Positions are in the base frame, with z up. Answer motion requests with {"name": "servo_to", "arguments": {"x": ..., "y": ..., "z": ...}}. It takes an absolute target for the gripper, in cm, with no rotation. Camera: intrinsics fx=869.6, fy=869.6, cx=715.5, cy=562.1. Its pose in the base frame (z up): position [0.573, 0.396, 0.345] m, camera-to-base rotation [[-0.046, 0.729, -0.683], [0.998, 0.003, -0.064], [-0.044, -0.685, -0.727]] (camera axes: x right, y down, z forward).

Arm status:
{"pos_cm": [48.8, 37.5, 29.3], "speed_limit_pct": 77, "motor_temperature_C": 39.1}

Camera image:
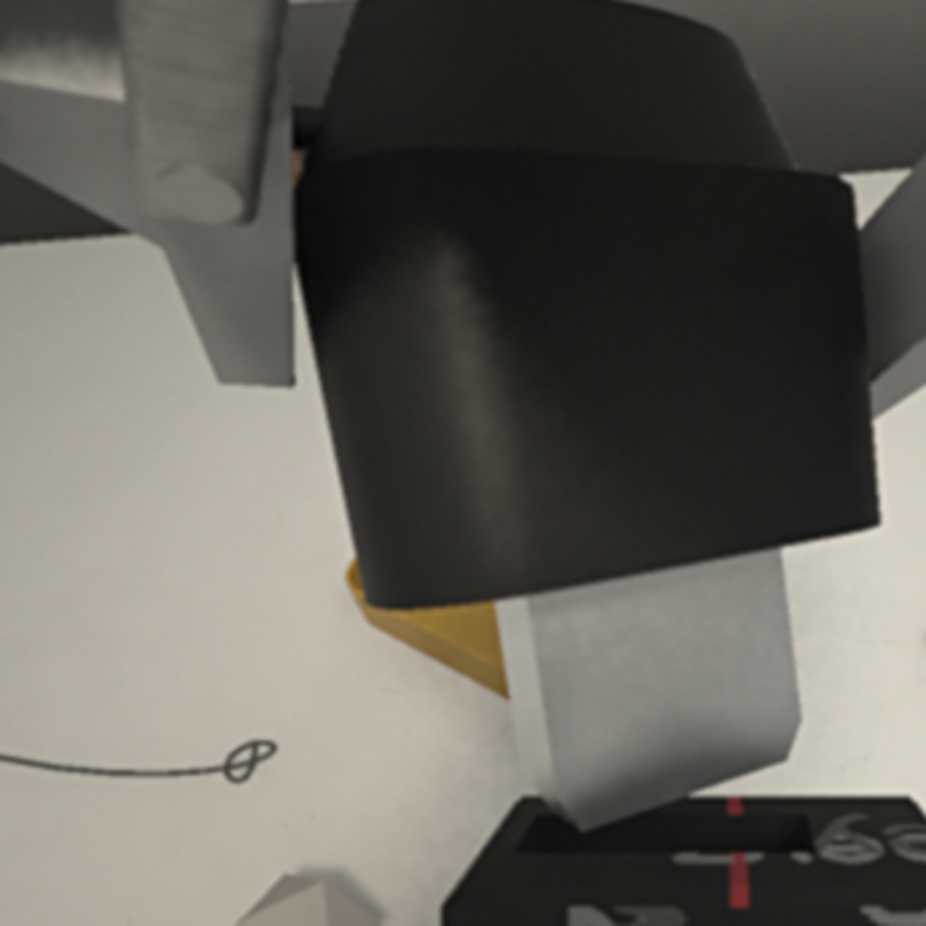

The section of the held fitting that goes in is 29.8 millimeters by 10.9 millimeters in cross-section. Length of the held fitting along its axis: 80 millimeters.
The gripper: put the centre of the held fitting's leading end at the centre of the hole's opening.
{"name": "servo_to", "arguments": {"x": 49.4, "y": 37.5, "z": 29.4}}
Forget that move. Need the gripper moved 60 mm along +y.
{"name": "servo_to", "arguments": {"x": 48.8, "y": 43.5, "z": 29.3}}
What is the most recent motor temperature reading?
39.1 C
